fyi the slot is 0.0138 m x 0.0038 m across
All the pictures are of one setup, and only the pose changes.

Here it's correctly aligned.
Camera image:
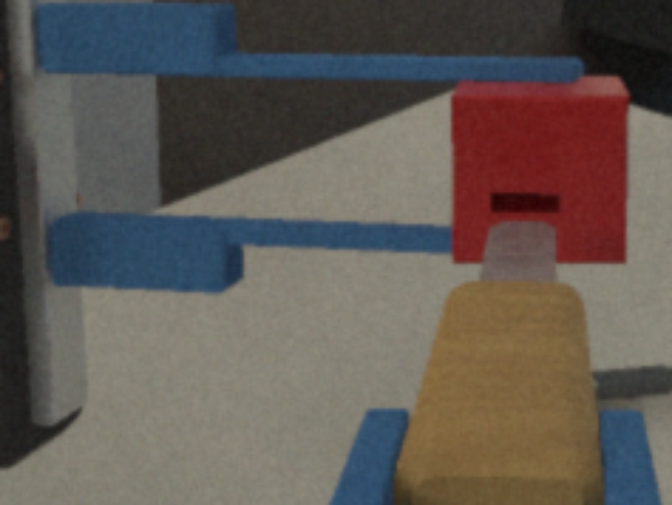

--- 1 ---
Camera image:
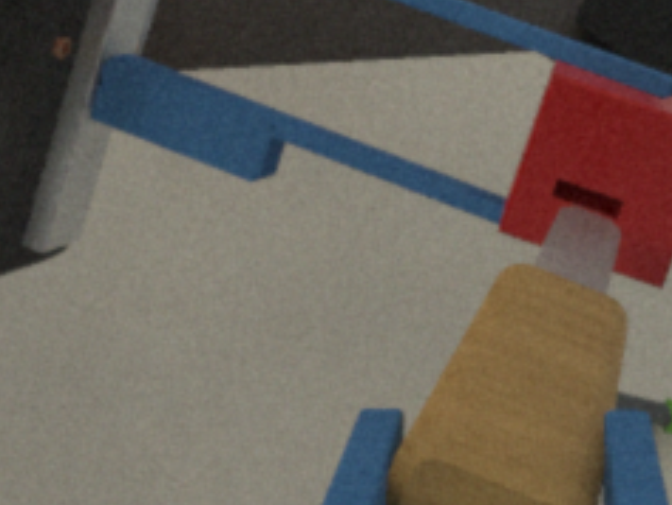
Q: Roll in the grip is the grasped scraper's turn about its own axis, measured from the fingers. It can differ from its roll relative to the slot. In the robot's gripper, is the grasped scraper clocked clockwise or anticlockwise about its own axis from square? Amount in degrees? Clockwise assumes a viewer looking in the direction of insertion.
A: Clockwise, 21 degrees
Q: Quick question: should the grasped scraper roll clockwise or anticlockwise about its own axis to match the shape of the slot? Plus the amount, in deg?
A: Anticlockwise, 2 degrees
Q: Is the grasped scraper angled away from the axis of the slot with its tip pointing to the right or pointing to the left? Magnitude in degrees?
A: Right, 5 degrees
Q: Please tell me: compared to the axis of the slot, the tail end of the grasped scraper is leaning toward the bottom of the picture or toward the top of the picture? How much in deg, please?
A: Down, 1 degree
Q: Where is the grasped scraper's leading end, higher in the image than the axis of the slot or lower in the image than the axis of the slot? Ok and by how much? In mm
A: Higher, 0.7 mm
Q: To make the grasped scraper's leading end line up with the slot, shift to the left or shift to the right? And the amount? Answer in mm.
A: Left, 0.8 mm
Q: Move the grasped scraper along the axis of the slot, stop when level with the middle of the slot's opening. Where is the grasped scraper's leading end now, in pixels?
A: (591, 195)
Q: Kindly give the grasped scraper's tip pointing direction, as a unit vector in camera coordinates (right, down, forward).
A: [0.12, -0.19, 0.98]

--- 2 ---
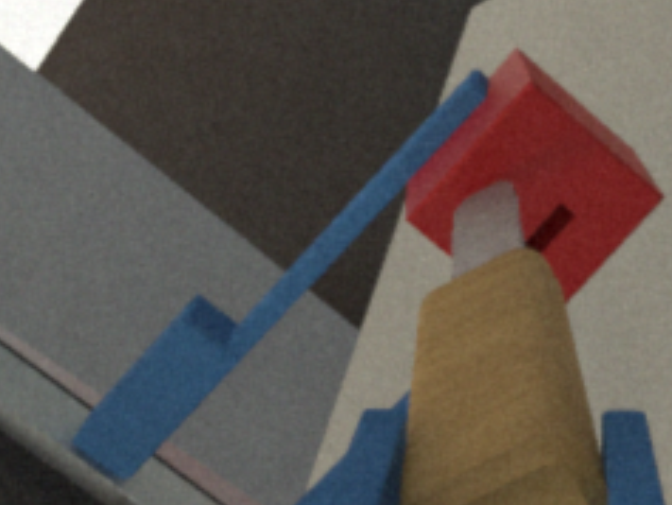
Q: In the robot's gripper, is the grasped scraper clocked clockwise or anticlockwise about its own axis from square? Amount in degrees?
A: Anticlockwise, 28 degrees
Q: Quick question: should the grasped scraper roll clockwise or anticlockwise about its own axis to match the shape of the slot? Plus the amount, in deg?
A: Anticlockwise, 20 degrees
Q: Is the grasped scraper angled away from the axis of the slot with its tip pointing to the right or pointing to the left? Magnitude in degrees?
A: Right, 1 degree
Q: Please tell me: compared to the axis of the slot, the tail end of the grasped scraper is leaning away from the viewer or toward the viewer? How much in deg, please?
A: Toward, 2 degrees
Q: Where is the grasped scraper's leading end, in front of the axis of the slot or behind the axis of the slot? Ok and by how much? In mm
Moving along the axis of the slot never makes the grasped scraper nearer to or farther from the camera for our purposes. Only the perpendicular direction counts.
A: In front, 11.4 mm
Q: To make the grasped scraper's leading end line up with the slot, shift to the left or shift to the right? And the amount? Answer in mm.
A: Right, 8.8 mm
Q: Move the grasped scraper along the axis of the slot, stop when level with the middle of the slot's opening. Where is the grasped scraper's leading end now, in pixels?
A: (483, 189)
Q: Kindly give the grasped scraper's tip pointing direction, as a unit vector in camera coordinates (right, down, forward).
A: [-0.05, -0.23, 0.97]

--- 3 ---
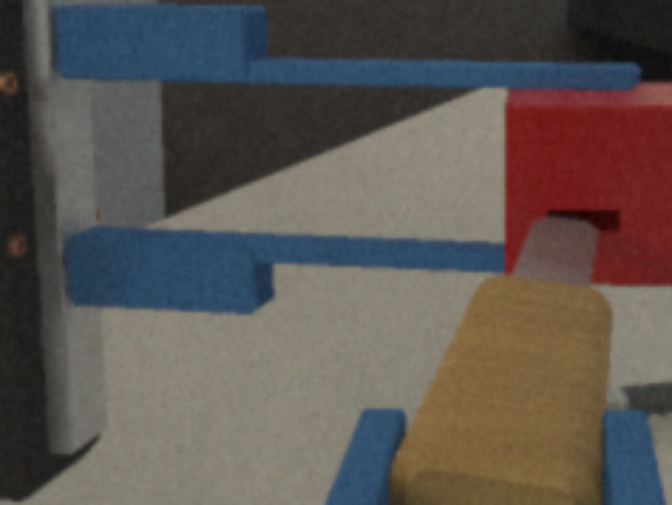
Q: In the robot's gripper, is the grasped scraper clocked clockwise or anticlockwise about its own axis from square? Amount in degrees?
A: Clockwise, 7 degrees
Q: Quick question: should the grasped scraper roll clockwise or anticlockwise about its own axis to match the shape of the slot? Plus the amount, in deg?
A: Anticlockwise, 7 degrees
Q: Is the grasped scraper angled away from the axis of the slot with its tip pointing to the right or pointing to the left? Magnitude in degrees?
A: Right, 4 degrees
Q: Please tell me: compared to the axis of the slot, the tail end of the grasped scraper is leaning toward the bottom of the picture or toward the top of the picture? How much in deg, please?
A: 0 degrees
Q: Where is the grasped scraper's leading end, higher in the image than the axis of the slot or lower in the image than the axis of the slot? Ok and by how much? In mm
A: Higher, 0.1 mm
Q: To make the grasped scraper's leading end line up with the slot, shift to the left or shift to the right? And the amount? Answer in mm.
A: Right, 3.0 mm
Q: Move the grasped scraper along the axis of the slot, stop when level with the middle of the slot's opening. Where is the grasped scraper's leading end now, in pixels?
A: (567, 219)
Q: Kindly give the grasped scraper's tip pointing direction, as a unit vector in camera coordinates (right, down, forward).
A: [0.08, -0.18, 0.98]

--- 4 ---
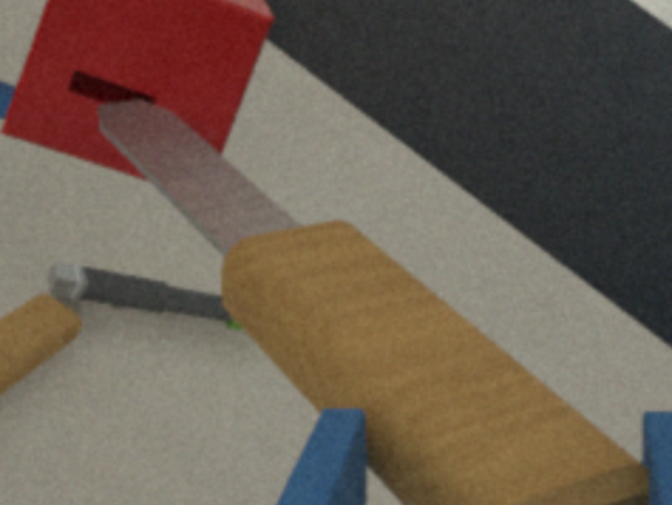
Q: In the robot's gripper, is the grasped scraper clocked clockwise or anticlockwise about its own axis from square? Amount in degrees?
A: Clockwise, 5 degrees
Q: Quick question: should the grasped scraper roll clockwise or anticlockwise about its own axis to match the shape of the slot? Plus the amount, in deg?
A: Clockwise, 22 degrees
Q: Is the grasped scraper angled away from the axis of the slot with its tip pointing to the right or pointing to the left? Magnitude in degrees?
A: Left, 18 degrees
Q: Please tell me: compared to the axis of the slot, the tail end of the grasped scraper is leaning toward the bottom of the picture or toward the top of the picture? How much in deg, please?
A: Down, 7 degrees
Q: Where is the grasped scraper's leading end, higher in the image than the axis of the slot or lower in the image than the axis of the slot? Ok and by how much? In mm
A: Lower, 1.1 mm
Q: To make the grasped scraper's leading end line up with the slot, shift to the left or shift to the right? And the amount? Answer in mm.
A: Left, 1.1 mm
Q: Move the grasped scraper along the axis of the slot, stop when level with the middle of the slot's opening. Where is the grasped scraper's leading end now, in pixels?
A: (120, 100)
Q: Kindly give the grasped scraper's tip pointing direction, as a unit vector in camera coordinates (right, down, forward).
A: [-0.55, -0.35, 0.76]
